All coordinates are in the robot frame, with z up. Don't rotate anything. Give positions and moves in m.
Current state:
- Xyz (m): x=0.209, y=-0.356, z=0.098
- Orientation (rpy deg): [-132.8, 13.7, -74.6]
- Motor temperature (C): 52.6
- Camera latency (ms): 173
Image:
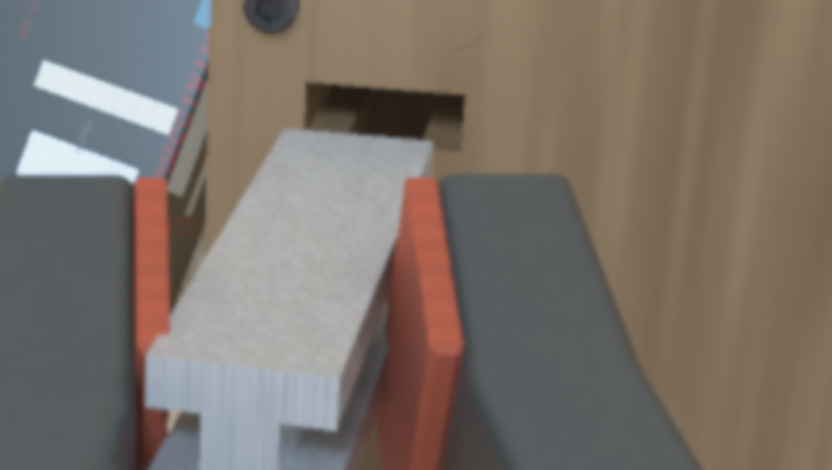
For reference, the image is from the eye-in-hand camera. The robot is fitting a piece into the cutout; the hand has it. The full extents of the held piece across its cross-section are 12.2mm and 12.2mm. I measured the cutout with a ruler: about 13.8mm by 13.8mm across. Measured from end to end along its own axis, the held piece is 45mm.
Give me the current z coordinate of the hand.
0.098 m
